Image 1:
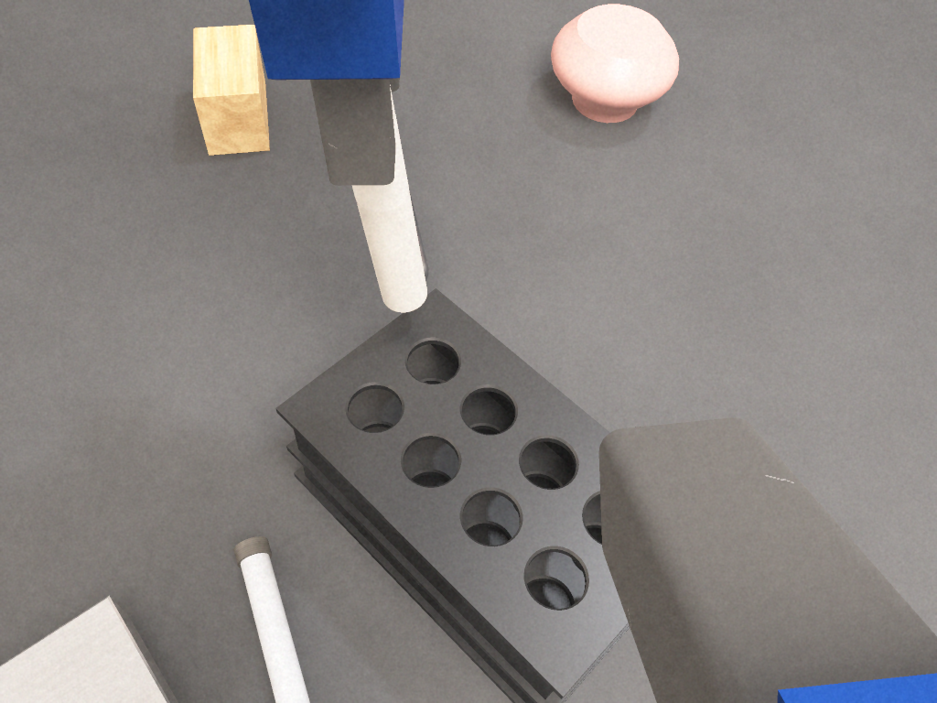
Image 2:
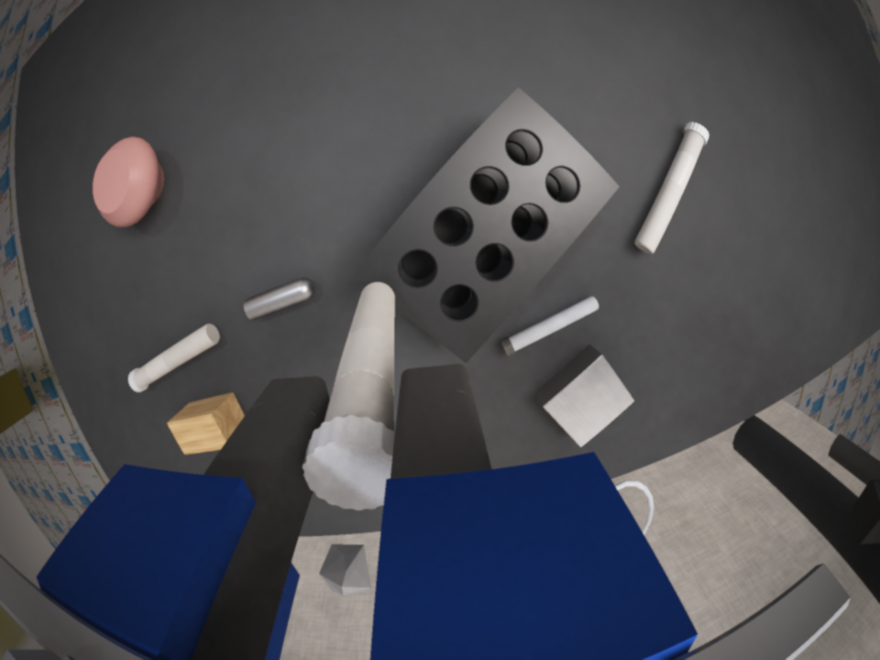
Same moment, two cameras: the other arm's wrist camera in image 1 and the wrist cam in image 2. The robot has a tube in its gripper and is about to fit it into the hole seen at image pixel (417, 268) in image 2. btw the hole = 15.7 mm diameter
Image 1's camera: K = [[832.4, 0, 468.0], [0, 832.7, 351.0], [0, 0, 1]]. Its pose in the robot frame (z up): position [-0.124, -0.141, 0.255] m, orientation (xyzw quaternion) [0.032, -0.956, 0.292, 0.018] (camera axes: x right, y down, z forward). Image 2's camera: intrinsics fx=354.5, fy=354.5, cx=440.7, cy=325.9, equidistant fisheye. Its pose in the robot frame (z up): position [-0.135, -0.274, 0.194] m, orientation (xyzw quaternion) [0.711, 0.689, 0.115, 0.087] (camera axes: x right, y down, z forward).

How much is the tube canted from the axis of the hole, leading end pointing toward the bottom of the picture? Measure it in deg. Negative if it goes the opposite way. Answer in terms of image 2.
-6
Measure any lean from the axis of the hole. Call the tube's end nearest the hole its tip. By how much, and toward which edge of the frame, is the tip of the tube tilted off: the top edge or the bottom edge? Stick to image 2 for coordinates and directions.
6° toward the top edge
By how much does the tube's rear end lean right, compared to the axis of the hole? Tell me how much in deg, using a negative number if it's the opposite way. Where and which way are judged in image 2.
4
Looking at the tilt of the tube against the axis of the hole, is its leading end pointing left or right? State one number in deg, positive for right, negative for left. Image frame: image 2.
-4
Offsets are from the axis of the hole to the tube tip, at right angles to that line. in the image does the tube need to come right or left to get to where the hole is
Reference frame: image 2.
right
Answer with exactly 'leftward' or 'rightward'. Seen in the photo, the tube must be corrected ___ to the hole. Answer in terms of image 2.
rightward
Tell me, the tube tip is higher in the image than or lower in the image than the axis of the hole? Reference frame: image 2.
lower
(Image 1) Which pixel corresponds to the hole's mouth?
(433, 360)
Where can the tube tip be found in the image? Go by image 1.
(405, 295)
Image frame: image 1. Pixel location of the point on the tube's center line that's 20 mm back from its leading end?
(396, 255)
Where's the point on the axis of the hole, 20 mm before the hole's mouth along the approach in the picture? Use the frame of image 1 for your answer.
(434, 321)
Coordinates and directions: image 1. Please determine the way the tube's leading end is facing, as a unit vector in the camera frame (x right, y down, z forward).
[0.06, 0.50, 0.86]
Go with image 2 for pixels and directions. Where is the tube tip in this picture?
(377, 298)
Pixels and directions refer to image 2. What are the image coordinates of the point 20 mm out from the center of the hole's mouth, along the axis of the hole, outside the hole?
(416, 275)
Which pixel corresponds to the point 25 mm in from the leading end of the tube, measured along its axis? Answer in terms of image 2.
(374, 320)
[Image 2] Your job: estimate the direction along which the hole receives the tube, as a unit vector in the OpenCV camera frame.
[-0.04, -0.28, 0.96]
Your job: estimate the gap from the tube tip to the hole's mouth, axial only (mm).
10
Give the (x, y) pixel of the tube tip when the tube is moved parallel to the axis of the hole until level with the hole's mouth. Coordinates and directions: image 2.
(380, 293)
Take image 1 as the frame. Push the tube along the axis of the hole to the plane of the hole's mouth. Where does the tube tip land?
(405, 314)
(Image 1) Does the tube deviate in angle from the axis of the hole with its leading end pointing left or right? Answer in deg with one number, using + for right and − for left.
7
